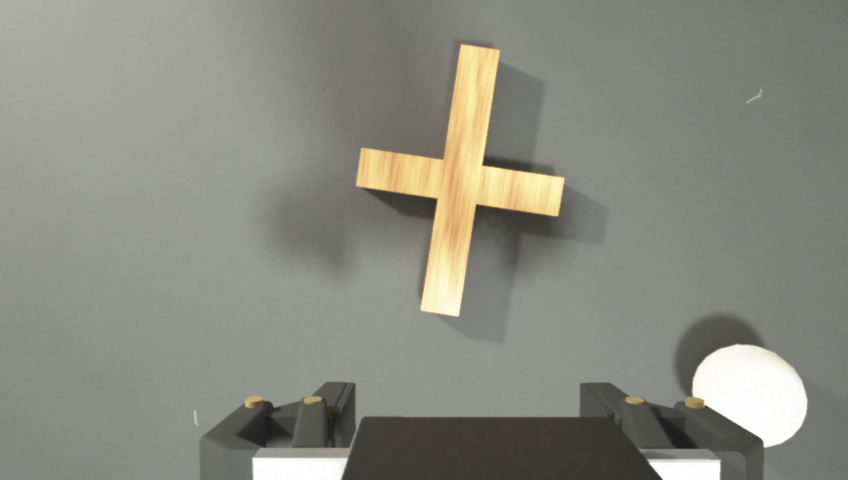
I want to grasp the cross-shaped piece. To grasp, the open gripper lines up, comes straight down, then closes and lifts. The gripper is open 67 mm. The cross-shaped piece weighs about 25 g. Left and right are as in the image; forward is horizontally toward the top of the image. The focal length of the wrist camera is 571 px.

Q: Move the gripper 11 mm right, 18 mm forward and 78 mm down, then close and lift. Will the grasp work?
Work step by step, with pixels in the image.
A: Open fingertips: (405, 304) and (559, 303)
Their height above the table: 9 mm
Way in: clear.
The fingers overlap it by 6 mm from their tips.
Width at the pads: 16 mm
Once gripped, the pads press on it head-on.
Weight: about 25 g
Center of mass: (459, 182), 52 mm horizontally from the middle of where it's gripped
The pads can hold that.
Answer: Yes.

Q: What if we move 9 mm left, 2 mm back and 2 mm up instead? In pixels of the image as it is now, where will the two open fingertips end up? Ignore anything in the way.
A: (325, 413) and (550, 413)

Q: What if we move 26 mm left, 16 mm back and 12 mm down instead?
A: (280, 442) and (487, 443)
